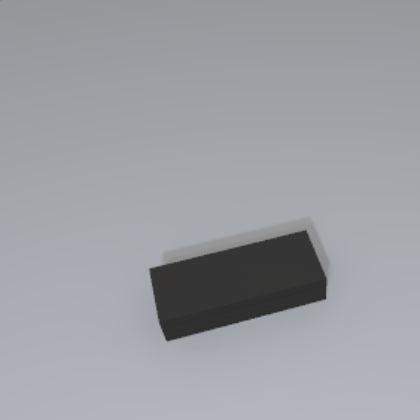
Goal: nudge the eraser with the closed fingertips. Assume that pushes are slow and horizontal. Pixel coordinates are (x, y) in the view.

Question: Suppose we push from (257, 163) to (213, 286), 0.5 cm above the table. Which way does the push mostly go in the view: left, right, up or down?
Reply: down

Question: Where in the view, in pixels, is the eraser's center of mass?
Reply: (238, 284)

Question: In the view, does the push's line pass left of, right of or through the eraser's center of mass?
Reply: Left of it

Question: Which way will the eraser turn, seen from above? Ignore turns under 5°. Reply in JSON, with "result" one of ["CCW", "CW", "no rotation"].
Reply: {"result": "CCW"}
